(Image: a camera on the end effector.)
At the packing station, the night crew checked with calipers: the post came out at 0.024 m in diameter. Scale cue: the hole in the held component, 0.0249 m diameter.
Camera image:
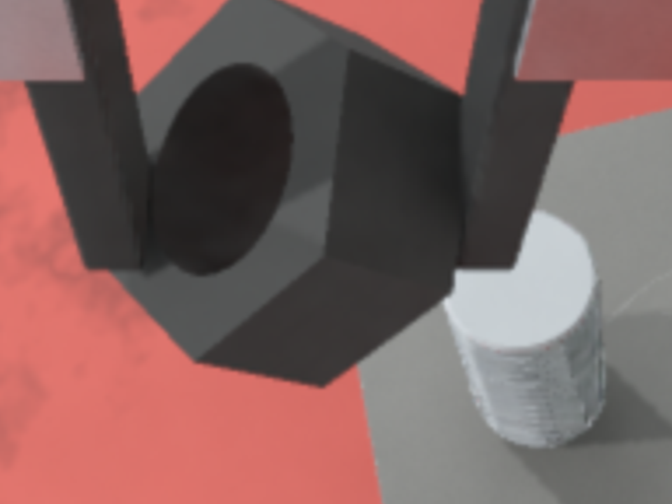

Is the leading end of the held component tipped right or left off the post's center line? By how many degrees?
right, 35 deg
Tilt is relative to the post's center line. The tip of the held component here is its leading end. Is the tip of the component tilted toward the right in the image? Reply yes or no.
yes
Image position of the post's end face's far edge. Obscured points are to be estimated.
[497, 214]
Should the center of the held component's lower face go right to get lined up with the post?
yes
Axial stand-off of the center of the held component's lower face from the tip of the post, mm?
40 mm
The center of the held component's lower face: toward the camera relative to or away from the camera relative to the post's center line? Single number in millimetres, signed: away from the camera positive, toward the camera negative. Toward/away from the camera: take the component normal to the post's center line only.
-2
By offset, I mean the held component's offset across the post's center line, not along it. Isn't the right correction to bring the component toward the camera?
No
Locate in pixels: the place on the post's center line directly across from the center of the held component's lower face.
[493, 149]
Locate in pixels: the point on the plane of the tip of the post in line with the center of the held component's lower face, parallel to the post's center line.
[397, 327]
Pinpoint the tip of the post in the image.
[518, 277]
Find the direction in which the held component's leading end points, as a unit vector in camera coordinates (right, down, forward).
[0.73, 0.19, 0.65]
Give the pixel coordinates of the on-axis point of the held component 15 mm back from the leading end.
[254, 180]
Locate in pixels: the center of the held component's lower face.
[346, 209]
